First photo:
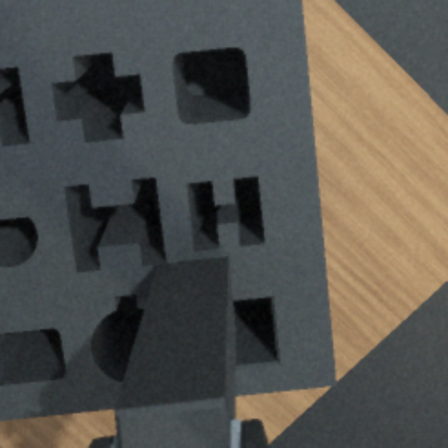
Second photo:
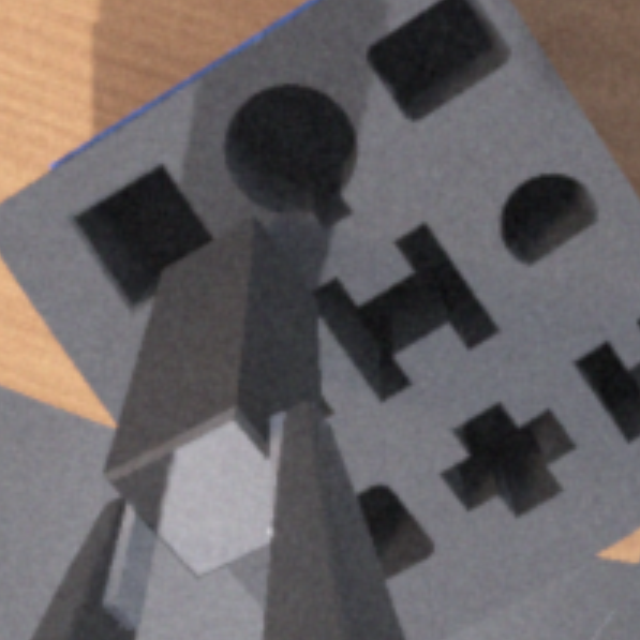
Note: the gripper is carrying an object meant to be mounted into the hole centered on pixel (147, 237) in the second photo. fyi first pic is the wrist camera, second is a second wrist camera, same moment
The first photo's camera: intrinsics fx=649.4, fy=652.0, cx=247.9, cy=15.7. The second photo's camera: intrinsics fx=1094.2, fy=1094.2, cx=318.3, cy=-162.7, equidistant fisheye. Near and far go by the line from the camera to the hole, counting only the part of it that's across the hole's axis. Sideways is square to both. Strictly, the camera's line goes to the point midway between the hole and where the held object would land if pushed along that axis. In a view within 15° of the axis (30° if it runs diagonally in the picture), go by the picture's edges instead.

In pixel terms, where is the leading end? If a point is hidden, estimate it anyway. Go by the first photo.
(197, 293)
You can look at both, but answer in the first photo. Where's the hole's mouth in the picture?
(239, 334)
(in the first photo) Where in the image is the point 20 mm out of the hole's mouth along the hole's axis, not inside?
(239, 375)
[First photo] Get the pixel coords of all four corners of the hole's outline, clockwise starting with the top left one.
(200, 306), (271, 298), (277, 363), (208, 370)
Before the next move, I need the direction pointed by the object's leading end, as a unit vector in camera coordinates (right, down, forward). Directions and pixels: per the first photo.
[-0.02, 0.00, 1.00]
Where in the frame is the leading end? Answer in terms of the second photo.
(240, 283)
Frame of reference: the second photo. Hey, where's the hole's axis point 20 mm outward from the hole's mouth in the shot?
(127, 261)
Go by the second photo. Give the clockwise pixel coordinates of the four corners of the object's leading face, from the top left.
(171, 269), (253, 221), (309, 296), (227, 343)
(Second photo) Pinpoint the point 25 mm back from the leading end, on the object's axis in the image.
(234, 335)
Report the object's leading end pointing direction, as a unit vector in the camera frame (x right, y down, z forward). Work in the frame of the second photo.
[-0.02, 0.00, 1.00]
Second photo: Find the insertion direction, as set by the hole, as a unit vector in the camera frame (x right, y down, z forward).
[0.04, 0.12, 0.99]
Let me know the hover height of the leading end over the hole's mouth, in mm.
3.1
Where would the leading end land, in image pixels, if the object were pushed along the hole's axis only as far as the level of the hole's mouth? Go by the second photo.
(242, 279)
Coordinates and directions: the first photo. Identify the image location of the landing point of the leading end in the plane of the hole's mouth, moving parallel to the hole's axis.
(197, 288)
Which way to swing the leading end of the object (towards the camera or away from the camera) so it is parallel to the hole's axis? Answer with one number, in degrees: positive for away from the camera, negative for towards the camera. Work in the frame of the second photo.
5
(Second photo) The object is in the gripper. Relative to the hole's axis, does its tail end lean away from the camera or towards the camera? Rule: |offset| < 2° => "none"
Away
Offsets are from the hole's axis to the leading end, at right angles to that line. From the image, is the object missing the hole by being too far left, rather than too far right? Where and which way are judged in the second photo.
No
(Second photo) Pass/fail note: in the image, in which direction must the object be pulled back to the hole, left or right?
Left
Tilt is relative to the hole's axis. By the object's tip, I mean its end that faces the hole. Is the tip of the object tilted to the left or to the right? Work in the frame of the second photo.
The tip is tilted to the left.
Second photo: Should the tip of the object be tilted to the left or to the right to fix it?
The tip should be tilted to the right.
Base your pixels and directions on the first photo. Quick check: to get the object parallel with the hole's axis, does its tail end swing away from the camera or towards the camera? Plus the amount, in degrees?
8° away
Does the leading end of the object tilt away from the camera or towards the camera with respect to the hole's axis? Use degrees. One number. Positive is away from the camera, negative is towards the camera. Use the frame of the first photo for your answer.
8
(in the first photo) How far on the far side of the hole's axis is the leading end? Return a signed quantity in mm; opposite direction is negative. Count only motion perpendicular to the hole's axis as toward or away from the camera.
-16.4
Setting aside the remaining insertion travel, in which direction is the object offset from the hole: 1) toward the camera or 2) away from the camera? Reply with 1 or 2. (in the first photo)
1
